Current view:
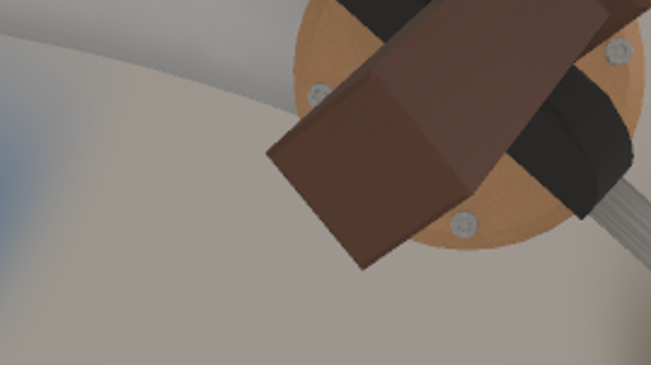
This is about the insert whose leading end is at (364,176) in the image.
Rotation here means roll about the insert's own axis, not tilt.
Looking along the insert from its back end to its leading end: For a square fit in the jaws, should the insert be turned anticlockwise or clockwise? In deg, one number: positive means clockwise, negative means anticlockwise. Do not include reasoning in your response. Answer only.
11

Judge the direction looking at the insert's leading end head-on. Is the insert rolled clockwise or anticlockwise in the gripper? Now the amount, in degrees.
11° clockwise

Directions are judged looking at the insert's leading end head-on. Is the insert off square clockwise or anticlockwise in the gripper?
Clockwise

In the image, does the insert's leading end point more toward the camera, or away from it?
Toward

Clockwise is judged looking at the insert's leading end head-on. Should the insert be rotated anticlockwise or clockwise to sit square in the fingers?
Anticlockwise
